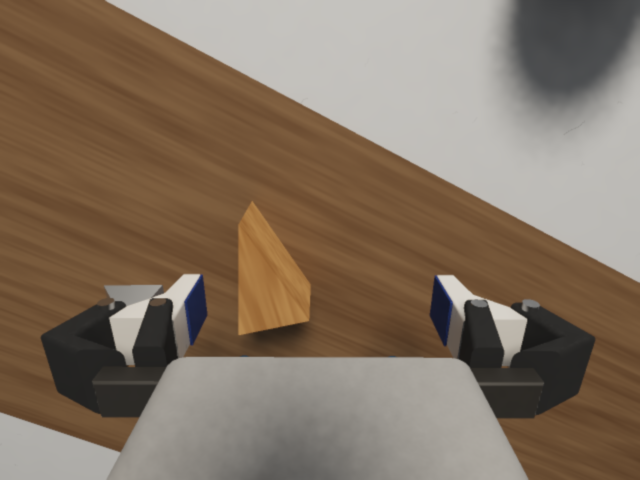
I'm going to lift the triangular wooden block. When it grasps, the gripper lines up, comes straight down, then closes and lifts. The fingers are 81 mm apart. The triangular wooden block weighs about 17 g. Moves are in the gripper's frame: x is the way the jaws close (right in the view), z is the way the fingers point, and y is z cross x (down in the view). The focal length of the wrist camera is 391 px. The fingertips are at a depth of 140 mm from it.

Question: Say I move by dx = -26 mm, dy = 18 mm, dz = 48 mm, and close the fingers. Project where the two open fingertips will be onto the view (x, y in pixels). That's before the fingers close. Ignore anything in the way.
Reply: [184, 278] and [349, 278]

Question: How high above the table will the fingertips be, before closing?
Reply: 10 mm

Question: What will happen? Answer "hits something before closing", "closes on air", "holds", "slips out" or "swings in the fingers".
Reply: holds

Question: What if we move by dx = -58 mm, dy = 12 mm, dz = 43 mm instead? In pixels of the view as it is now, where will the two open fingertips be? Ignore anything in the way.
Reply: [109, 271] and [281, 272]

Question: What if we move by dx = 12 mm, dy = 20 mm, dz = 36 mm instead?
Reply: [257, 294] and [433, 294]

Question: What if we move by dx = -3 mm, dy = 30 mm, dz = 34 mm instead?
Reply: [226, 314] and [399, 315]

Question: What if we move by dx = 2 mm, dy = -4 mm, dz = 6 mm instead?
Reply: [214, 277] and [434, 277]
